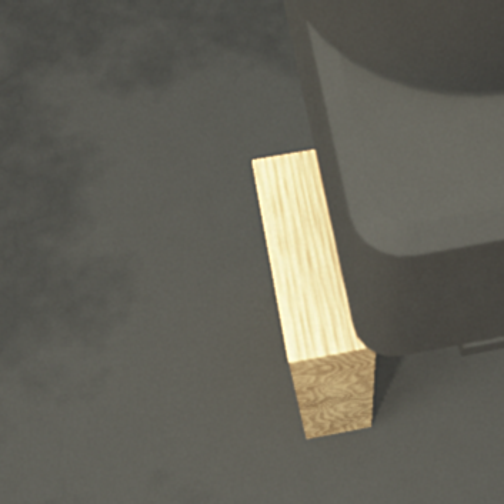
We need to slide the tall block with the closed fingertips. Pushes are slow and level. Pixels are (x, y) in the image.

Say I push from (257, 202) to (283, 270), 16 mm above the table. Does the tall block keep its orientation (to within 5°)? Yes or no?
Yes
